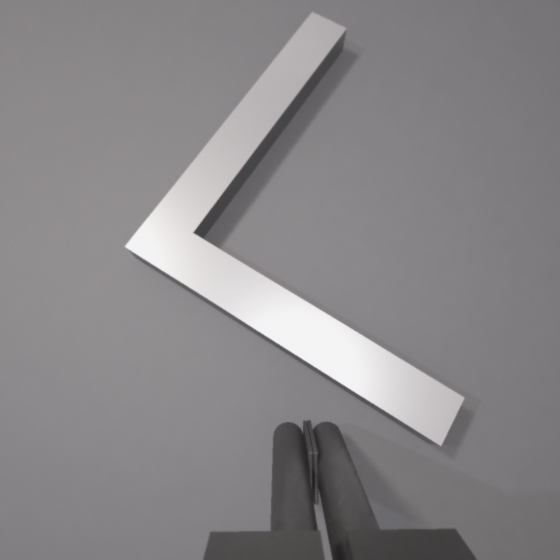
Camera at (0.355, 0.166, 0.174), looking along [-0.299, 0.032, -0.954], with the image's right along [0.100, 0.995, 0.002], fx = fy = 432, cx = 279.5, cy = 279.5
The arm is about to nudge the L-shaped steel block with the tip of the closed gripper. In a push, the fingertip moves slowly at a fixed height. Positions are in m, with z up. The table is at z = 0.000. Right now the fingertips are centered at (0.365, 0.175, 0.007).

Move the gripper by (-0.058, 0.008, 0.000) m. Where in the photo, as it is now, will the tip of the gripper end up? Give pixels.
(309, 288)

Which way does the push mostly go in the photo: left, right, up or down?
up

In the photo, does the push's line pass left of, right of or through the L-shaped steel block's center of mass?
Right of it

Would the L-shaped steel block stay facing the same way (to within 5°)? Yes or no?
No

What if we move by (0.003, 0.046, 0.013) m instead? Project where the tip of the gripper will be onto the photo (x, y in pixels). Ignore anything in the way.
(446, 438)
